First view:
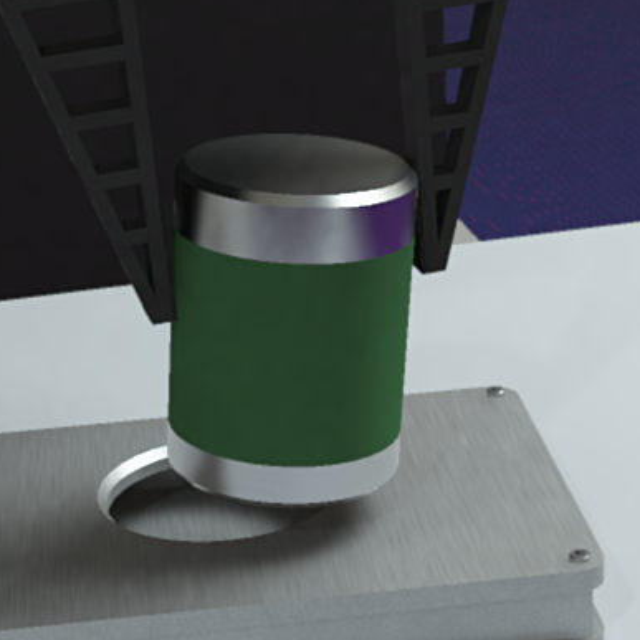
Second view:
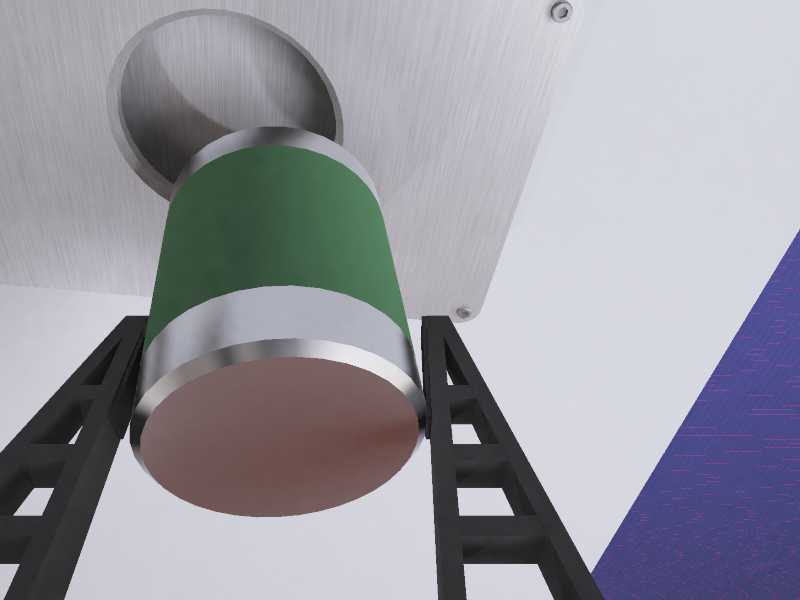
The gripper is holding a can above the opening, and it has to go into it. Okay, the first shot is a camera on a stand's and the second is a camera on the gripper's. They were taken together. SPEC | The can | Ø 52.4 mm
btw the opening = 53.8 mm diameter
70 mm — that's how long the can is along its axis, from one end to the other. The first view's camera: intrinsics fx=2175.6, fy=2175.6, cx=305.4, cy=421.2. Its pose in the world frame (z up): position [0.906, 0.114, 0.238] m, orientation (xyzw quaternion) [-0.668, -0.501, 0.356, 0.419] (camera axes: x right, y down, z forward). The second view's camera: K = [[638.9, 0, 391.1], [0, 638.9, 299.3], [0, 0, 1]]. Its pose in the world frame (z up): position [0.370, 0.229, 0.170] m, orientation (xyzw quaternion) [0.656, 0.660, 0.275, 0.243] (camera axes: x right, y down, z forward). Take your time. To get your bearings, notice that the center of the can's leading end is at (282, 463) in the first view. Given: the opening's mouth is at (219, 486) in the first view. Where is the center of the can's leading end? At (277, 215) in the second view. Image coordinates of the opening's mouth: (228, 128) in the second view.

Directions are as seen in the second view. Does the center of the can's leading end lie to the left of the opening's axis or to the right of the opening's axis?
Right

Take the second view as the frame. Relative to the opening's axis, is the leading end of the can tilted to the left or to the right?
Left

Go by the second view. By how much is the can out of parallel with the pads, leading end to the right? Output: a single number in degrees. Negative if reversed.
-8

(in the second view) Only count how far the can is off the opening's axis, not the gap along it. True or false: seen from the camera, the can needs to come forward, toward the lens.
True

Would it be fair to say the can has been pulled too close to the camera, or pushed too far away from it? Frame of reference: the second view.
pushed
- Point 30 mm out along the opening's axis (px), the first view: (210, 368)
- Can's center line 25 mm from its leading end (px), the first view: (287, 360)
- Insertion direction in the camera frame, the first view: [0.06, 0.92, 0.40]
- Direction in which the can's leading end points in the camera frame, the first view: [-0.05, 0.92, 0.38]
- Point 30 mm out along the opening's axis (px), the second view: (207, 196)
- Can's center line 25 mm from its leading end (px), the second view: (279, 279)
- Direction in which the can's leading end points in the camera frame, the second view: [-0.15, -0.68, 0.72]
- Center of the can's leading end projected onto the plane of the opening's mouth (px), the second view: (281, 190)
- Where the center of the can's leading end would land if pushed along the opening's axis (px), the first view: (285, 510)

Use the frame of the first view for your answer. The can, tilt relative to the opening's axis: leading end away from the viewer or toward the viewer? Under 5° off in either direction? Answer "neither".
neither

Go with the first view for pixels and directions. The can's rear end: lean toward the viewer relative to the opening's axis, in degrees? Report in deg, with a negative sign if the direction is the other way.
-1
